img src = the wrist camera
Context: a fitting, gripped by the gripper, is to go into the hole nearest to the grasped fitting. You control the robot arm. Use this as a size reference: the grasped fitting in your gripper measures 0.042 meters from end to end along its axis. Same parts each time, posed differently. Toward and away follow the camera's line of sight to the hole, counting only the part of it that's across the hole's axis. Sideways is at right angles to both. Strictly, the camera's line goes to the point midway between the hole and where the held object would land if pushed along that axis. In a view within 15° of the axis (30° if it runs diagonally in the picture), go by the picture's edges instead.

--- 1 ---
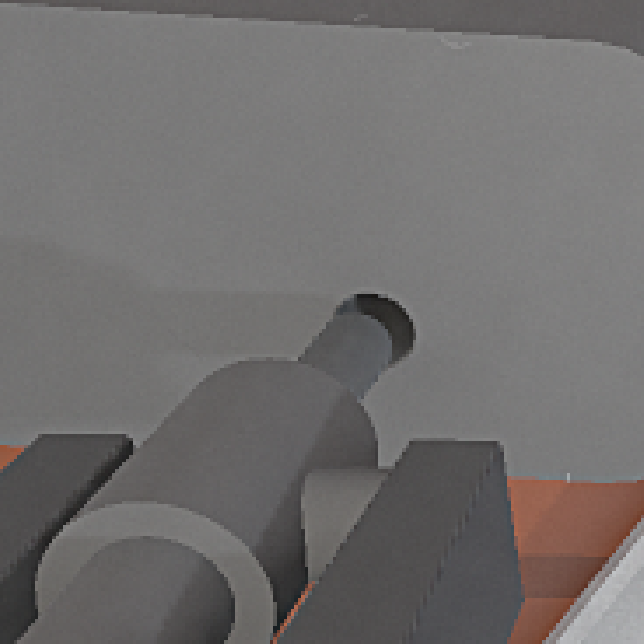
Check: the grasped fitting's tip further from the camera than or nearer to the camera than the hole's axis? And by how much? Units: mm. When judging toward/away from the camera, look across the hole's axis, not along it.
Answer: 0.2 mm nearer

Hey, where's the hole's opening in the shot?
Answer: (373, 331)

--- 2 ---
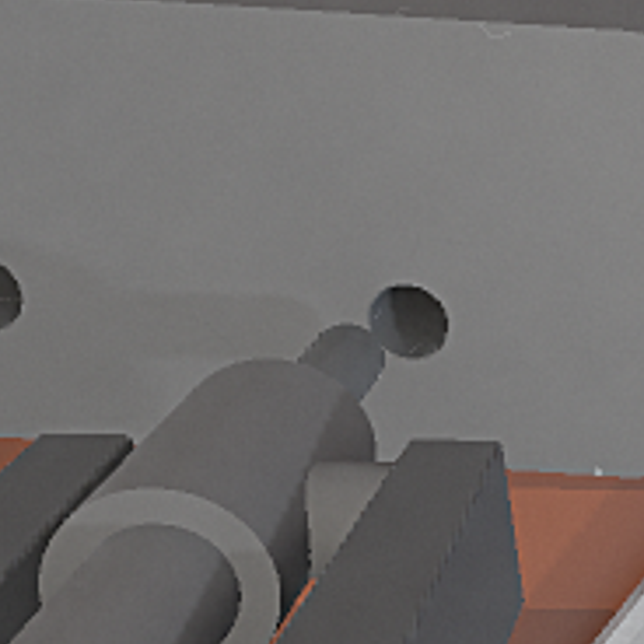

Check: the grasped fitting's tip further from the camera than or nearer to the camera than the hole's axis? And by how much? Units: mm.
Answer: 1.9 mm further

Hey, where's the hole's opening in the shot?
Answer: (407, 323)

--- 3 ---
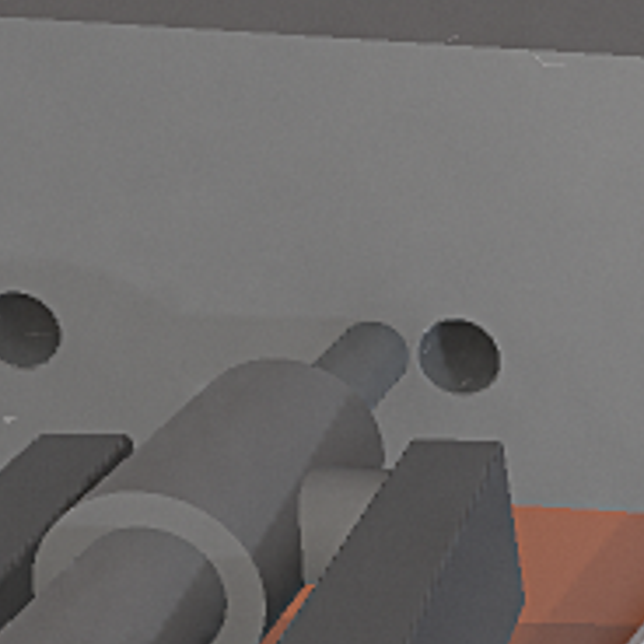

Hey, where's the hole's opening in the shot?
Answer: (457, 358)

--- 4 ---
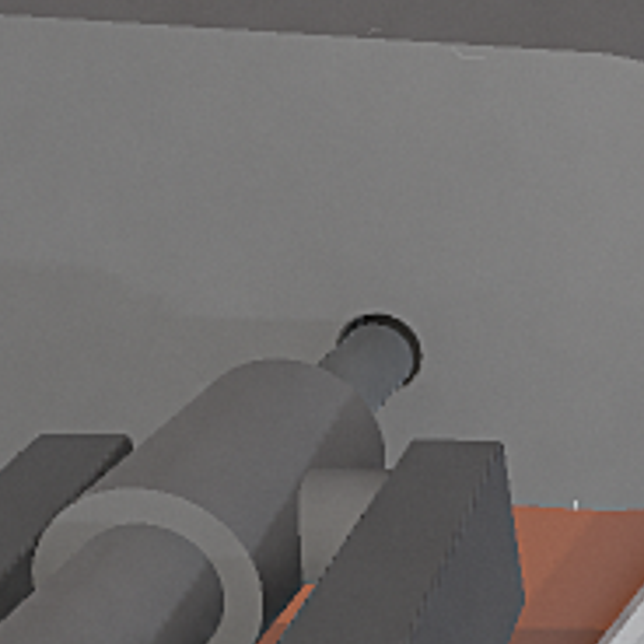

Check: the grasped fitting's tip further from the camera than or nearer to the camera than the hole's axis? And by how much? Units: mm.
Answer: 0.1 mm further

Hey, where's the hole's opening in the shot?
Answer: (379, 352)

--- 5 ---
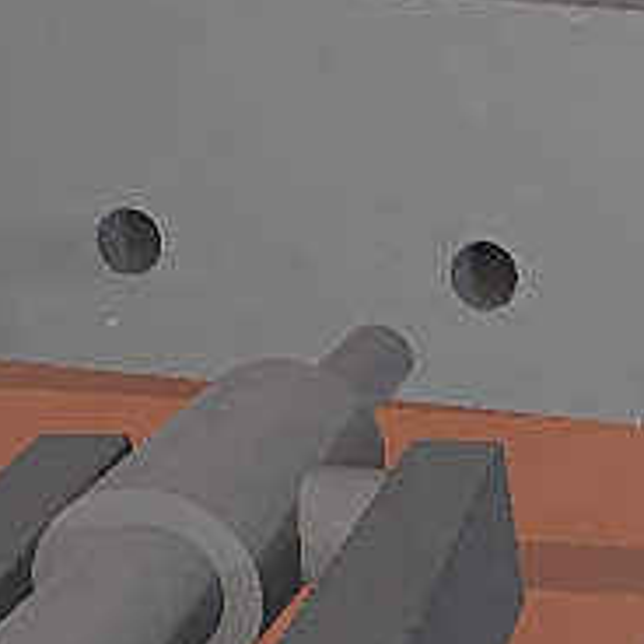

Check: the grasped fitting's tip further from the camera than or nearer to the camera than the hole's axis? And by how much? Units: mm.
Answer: 2.7 mm nearer

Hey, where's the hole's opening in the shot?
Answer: (482, 276)

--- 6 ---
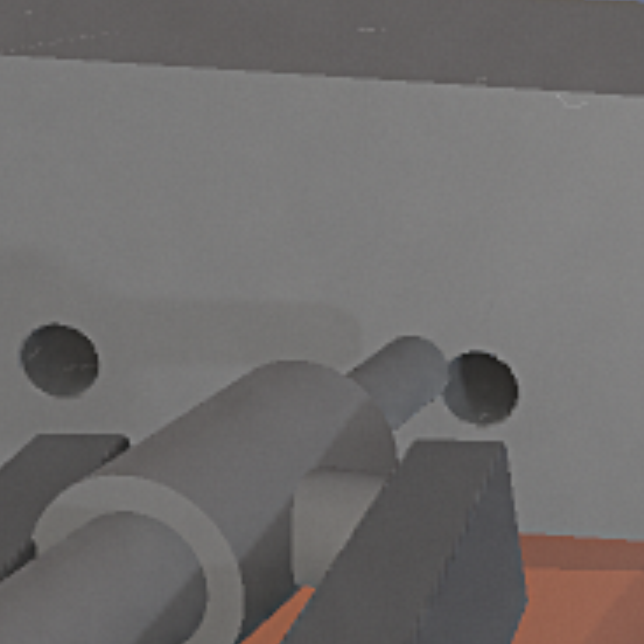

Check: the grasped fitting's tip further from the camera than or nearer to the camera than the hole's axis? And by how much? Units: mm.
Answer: 1.2 mm nearer

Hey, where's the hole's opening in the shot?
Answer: (478, 389)

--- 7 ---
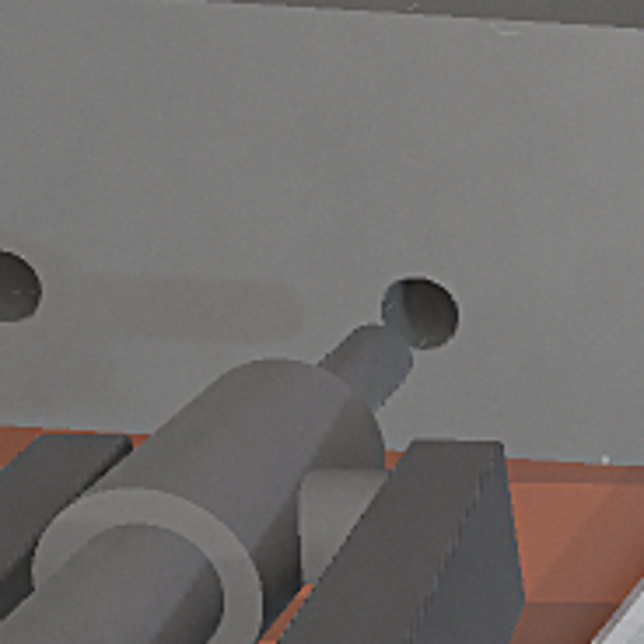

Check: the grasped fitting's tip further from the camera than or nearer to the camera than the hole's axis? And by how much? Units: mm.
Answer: 0.0 mm

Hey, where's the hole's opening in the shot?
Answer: (418, 314)
